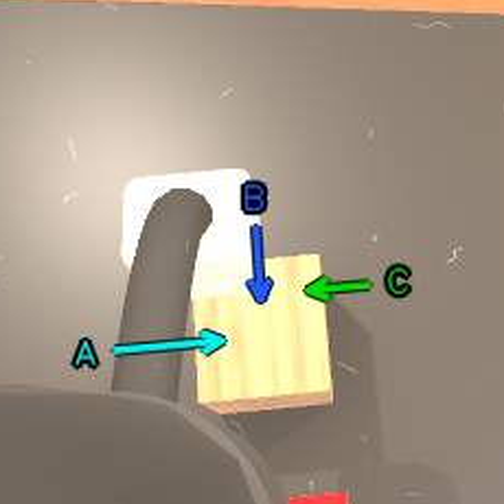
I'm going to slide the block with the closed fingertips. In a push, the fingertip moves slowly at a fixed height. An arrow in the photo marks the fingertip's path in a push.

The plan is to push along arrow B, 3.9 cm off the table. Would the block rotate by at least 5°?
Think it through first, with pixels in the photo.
The push goes from (255, 227) to (260, 299).
In the photo, it goes mostly down.
The center of mass is at (266, 338). Projected to the push's height, it's at (263, 332).
The push's line passes through the center of mass.
Pushing down, through the center of mass, slides it with almost no turn.
Answer: No.
